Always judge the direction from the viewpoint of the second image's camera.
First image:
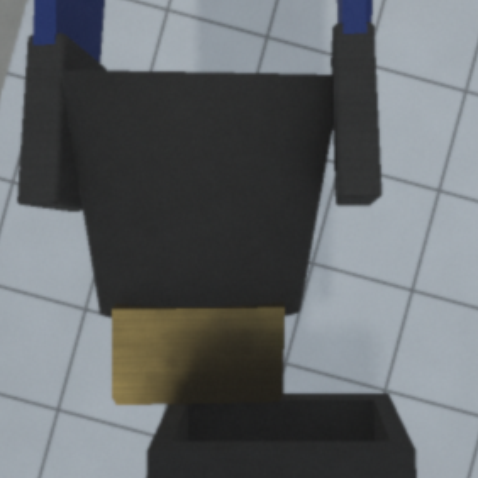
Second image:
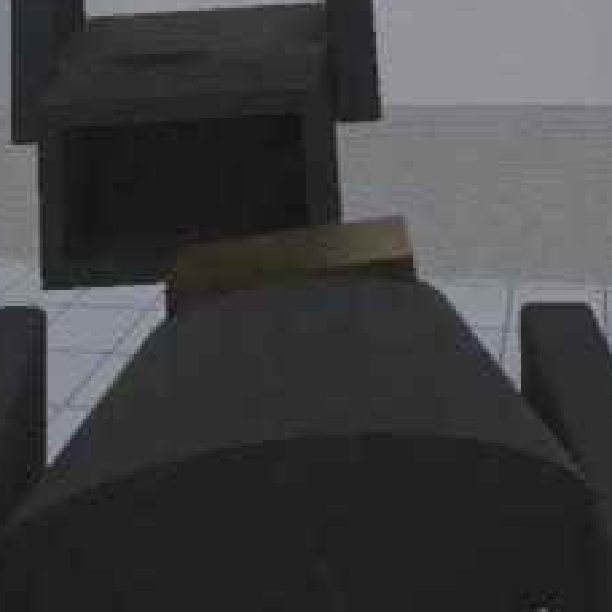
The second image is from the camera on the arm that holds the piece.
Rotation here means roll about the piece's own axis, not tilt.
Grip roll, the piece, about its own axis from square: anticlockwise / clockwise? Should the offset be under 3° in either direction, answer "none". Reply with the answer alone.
anticlockwise
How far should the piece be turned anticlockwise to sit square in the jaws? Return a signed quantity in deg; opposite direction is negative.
-8
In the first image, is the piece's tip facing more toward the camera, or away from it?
away
